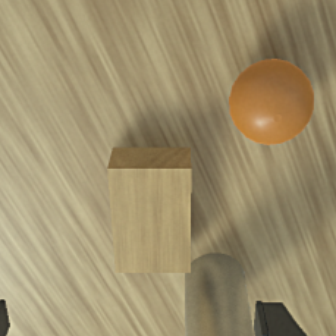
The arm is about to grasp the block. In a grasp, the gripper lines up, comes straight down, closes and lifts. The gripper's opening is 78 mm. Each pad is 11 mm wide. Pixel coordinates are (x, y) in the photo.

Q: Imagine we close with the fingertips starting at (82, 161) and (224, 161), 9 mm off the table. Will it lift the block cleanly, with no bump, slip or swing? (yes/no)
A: yes
